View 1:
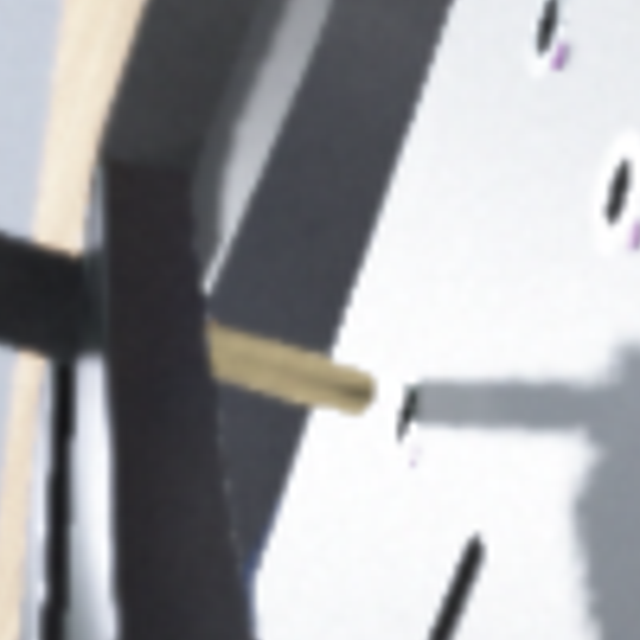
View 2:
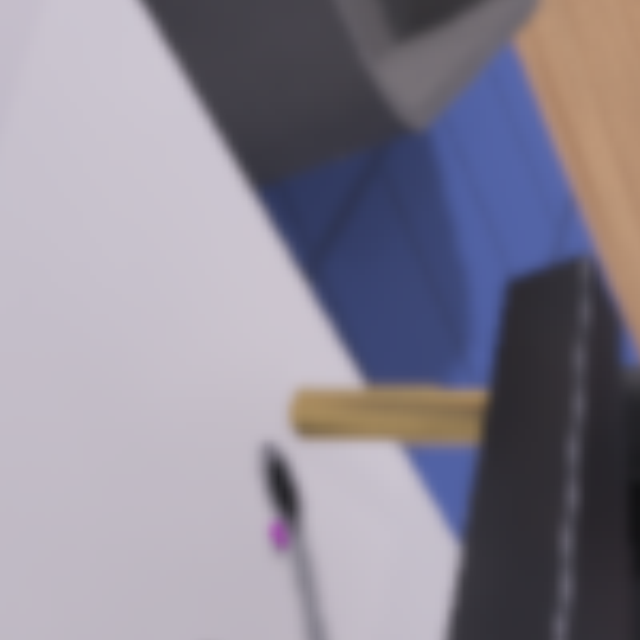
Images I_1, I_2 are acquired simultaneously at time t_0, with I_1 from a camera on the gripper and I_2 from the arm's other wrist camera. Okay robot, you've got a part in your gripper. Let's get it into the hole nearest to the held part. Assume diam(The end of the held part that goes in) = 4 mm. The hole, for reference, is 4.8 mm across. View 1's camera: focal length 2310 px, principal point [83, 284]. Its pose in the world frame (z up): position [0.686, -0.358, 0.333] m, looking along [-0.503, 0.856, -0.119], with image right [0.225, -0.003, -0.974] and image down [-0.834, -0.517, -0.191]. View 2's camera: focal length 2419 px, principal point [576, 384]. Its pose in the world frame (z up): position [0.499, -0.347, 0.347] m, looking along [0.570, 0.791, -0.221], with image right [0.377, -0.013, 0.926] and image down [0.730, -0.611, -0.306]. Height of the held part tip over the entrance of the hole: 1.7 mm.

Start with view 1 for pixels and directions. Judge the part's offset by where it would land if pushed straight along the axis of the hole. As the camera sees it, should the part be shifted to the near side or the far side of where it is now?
the near side
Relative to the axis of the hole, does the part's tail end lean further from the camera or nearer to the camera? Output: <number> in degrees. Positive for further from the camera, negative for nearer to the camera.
-19
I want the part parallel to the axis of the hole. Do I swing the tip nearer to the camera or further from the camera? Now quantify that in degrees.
nearer, 19°
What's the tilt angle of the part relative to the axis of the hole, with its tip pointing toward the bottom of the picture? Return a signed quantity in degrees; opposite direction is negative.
+4
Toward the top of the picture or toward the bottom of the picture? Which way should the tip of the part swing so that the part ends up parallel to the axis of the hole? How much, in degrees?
up, 4°
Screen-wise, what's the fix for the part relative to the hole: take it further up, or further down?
Take it further down on the screen.
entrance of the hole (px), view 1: [404, 416]
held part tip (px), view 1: [367, 395]
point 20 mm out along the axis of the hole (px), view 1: [148, 367]
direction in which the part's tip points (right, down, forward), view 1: [0.87, 0.26, 0.43]
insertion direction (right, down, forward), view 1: [0.97, 0.19, 0.12]
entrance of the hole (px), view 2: [281, 488]
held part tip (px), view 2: [295, 412]
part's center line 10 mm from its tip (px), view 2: [425, 416]
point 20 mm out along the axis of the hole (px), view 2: [538, 404]
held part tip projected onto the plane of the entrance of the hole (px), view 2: [274, 419]
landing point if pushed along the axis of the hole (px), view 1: [388, 399]
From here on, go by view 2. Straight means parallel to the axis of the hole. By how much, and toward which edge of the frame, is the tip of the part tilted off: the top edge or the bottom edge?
19° toward the top edge
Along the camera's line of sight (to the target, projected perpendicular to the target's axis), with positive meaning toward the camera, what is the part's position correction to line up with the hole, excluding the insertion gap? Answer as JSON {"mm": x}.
{"mm": 3}
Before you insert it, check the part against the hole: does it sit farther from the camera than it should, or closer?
Farther
